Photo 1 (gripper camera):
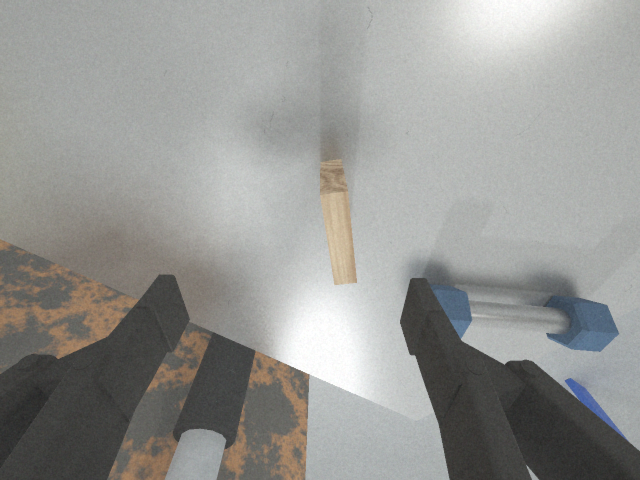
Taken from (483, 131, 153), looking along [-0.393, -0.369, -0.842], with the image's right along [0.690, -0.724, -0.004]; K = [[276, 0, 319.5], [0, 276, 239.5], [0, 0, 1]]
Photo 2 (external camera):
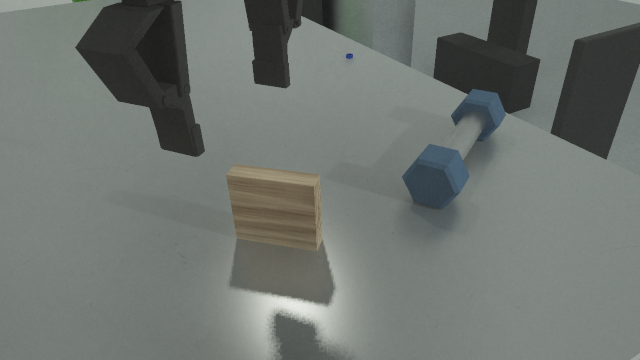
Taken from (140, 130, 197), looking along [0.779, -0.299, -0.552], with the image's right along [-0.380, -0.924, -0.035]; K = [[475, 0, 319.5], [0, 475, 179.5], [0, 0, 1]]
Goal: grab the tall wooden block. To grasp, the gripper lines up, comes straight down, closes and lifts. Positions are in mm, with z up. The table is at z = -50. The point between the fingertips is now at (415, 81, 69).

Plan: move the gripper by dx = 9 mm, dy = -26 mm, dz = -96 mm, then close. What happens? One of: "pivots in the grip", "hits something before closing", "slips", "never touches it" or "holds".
holds

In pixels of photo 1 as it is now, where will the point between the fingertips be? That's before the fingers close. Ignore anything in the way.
(339, 217)

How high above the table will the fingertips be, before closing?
23 mm

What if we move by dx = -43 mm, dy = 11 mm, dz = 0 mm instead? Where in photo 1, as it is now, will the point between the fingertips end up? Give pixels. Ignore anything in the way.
(216, 336)

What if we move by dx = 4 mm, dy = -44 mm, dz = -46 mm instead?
(358, 277)
